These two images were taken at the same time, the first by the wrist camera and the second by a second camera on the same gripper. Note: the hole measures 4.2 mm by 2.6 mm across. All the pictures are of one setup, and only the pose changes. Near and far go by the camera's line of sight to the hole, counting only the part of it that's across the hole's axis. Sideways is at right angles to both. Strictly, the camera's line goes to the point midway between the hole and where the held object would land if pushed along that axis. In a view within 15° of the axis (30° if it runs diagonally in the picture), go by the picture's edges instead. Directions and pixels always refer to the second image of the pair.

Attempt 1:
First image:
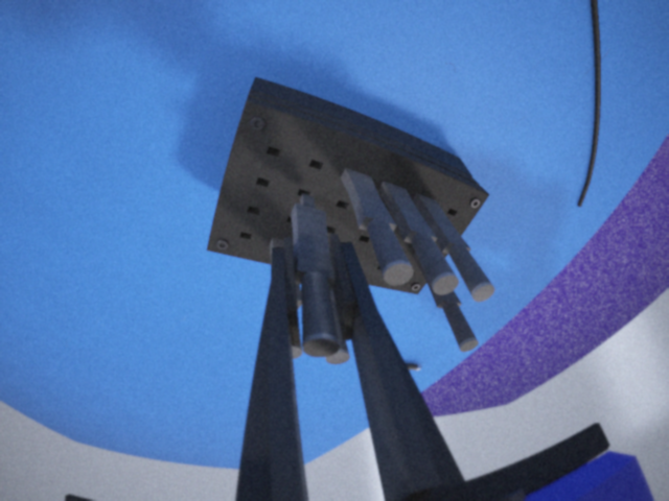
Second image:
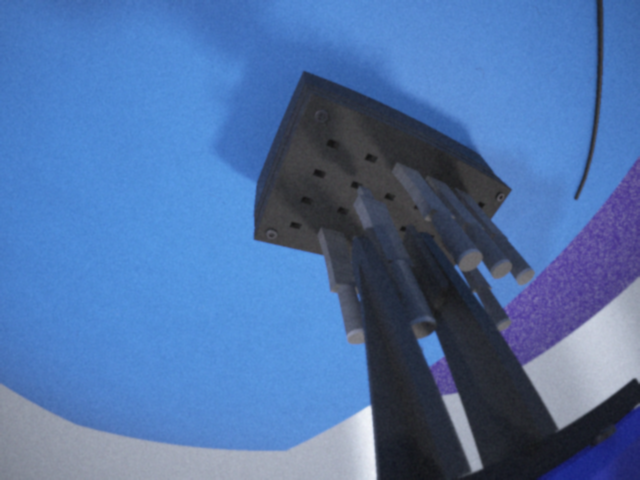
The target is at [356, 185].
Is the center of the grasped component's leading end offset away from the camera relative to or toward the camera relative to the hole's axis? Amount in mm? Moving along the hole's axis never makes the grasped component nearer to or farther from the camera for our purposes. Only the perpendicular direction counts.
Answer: 1.1 mm toward
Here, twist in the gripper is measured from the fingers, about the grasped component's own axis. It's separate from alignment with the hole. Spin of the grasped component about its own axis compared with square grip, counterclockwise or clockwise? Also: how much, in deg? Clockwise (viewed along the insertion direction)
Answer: 22.4 deg clockwise
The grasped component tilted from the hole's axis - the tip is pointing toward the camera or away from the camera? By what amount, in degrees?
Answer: 1.5 deg away
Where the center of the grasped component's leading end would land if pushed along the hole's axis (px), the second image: [358, 181]
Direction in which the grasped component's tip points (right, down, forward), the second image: [-0.11, -0.62, 0.77]

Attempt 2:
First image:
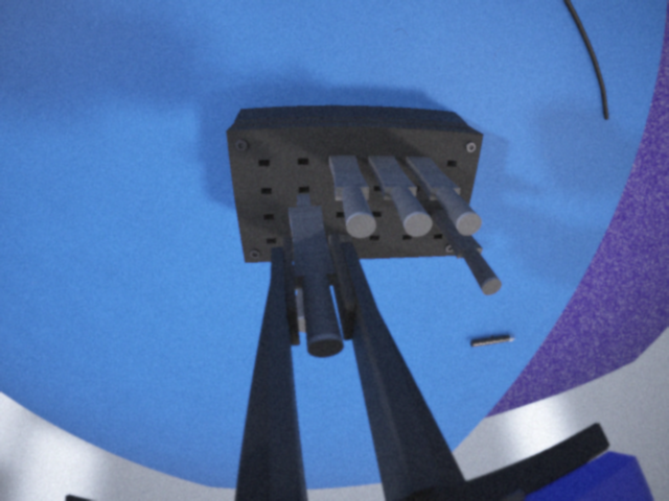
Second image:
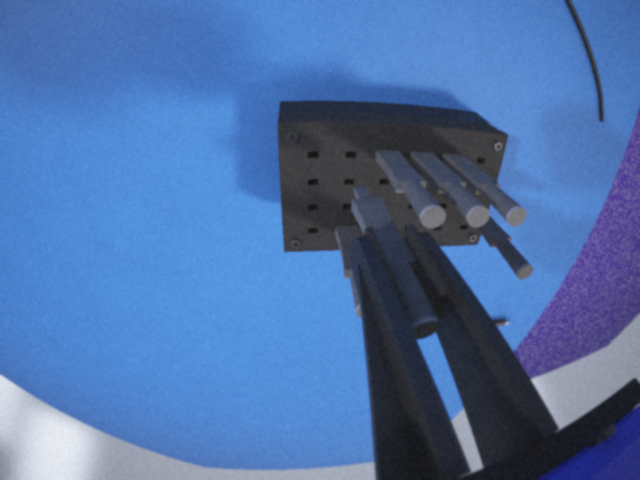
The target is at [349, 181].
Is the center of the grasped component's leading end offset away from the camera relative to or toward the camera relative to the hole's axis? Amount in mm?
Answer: 5.3 mm toward
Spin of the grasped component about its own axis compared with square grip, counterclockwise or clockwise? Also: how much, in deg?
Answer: 0.0 deg
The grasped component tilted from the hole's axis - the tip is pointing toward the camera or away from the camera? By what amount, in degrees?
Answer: 6.0 deg toward
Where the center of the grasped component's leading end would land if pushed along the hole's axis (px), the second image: [350, 168]
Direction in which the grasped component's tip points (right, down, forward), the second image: [-0.15, -0.63, 0.76]

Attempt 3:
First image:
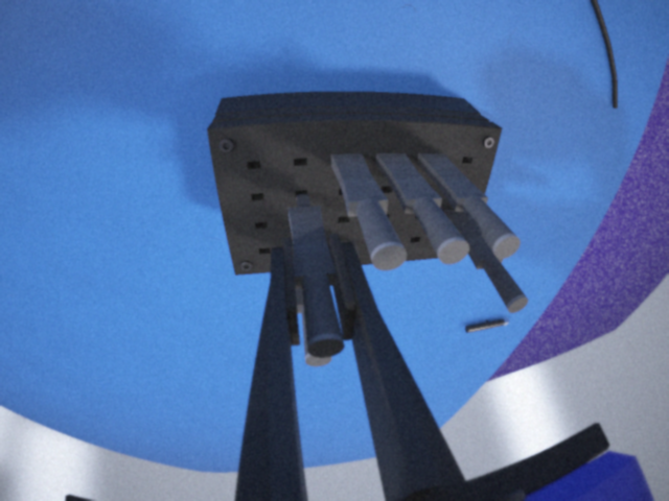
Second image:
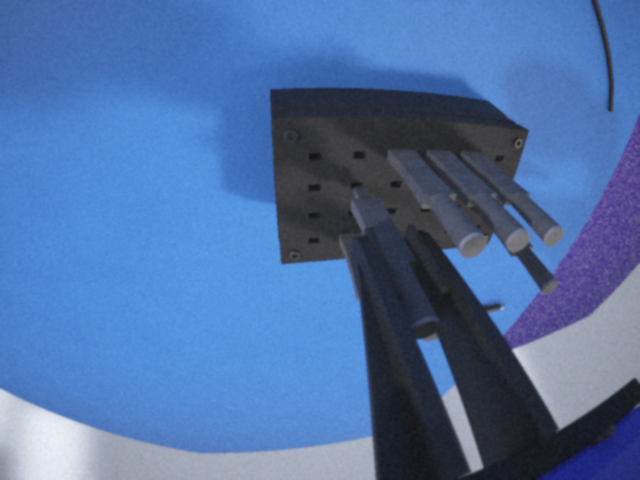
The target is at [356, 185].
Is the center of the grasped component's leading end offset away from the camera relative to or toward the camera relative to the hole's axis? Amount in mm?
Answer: 0.1 mm away
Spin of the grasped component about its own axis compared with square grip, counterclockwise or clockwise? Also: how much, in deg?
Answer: 0.0 deg
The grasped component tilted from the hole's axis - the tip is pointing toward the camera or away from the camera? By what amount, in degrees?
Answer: 0.1 deg toward
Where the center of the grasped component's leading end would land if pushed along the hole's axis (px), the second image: [357, 185]
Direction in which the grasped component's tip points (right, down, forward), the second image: [-0.15, -0.63, 0.76]

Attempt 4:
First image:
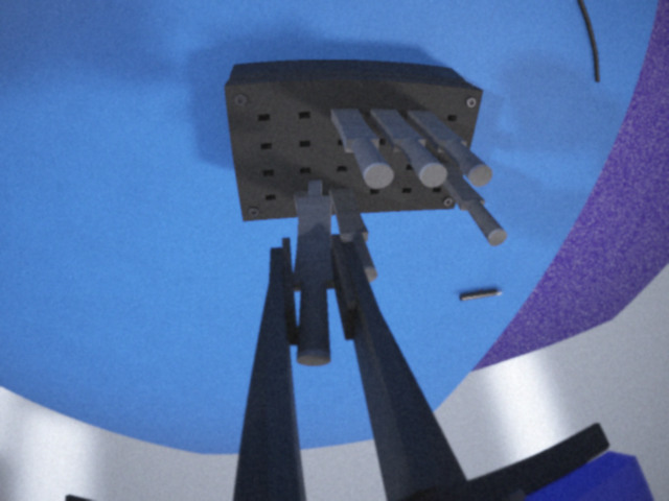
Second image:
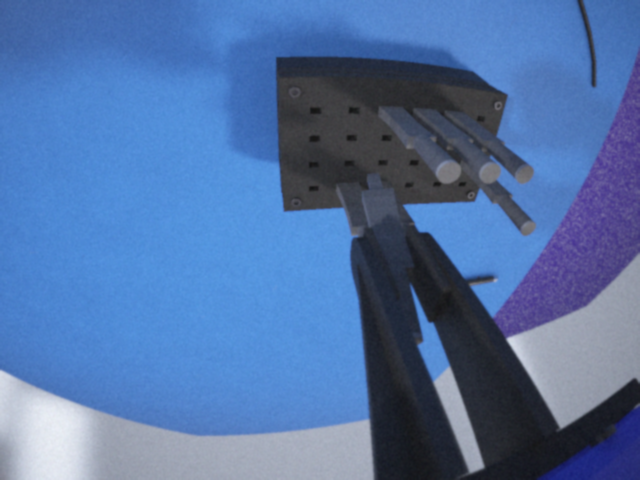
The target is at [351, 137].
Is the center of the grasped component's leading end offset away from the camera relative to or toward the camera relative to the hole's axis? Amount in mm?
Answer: 3.0 mm away
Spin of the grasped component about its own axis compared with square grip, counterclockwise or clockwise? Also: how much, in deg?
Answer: 8.8 deg counterclockwise
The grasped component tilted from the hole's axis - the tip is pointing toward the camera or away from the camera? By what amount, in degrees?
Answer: 3.5 deg toward
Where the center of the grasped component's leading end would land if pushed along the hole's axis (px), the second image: [354, 144]
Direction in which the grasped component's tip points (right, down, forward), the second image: [-0.03, -0.76, 0.64]
